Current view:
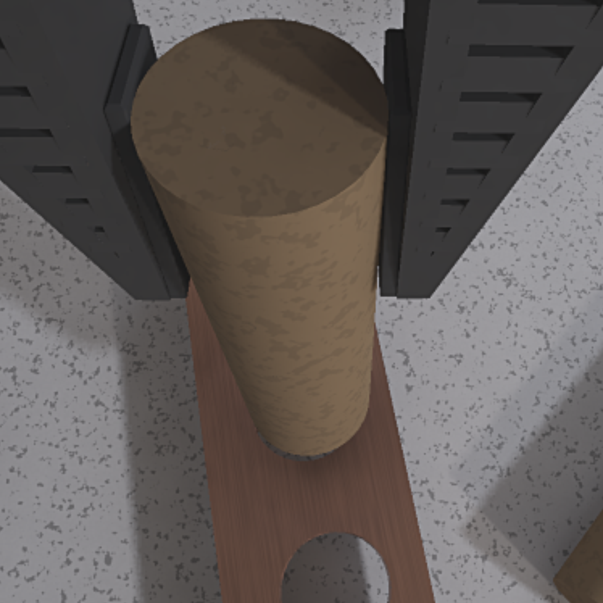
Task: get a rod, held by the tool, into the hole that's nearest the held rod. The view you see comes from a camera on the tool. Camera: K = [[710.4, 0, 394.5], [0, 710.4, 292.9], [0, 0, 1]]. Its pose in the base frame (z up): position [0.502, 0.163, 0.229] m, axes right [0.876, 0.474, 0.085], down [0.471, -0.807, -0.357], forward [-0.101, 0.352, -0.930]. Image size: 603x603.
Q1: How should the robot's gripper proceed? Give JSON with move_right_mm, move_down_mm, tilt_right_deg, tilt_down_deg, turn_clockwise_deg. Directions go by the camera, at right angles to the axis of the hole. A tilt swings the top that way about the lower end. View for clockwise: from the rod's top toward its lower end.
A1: {"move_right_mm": -2.0, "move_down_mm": -2.8, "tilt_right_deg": 2, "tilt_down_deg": 6, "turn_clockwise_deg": 0}

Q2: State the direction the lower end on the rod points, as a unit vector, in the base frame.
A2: [0.07, -0.07, -0.99]

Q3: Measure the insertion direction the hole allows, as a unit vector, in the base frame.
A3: [0.00, 0.00, -1.00]

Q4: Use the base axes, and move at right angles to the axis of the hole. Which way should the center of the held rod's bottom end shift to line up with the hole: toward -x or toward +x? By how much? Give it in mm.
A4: -x, 3.1 mm

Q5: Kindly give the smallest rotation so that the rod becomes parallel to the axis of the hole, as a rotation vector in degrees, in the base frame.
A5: [4, 4, 0]

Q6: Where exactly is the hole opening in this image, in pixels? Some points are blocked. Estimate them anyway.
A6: (304, 408)

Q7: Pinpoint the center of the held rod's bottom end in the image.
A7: (309, 395)

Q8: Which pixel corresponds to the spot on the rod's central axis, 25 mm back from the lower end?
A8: (301, 349)

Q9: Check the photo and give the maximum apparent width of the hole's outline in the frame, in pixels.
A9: 105 px

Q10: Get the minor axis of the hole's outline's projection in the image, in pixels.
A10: 101 px

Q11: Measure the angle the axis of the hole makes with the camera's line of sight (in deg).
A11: 11.9 degrees

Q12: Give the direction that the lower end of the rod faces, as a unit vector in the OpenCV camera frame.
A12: [-0.05, 0.45, 0.89]

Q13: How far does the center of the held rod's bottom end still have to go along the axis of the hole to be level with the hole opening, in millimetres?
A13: Can't tell exactly from nearly end-on: about 12 to 30 mm. A side view would settle it.

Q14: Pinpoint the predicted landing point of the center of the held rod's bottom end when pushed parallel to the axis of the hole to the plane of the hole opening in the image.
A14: (312, 420)
